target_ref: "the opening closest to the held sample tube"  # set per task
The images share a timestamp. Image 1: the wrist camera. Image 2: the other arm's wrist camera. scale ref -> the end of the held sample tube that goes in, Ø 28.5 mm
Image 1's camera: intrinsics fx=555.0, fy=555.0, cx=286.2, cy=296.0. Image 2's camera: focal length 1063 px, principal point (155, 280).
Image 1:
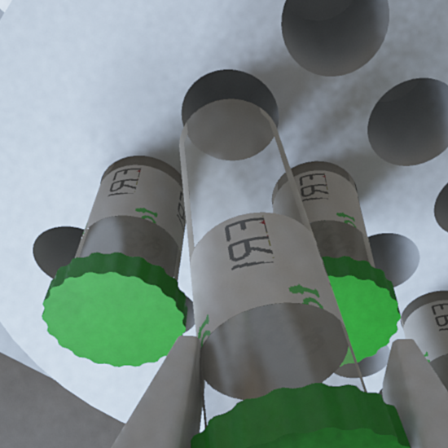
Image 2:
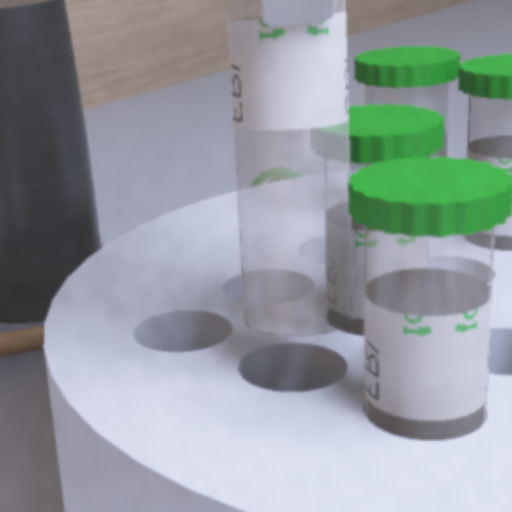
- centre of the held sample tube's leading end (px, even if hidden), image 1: (229, 145)
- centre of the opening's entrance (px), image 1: (230, 117)
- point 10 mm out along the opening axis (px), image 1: (229, 134)
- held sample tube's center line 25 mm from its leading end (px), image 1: (240, 195)
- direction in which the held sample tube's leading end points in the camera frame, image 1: [-0.18, -0.70, 0.69]
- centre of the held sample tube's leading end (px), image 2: (298, 321)
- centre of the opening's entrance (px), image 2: (292, 366)
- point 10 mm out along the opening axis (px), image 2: (291, 332)
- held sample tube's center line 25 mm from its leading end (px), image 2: (294, 228)
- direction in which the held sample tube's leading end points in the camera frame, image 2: [0.07, 0.97, 0.25]
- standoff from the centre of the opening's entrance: 13 mm
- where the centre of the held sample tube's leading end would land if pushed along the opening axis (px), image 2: (299, 365)
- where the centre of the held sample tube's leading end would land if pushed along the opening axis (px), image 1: (230, 123)

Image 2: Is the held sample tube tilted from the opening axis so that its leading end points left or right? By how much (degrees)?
1° right

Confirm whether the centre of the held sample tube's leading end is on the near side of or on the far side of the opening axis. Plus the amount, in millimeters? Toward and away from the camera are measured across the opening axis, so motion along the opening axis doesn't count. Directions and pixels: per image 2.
0 mm

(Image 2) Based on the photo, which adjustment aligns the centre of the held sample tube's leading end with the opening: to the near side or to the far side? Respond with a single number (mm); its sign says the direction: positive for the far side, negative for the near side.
0

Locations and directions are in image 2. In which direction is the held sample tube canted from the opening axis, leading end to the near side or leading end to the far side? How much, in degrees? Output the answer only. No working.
8° to the near side

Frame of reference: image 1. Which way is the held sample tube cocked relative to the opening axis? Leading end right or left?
left
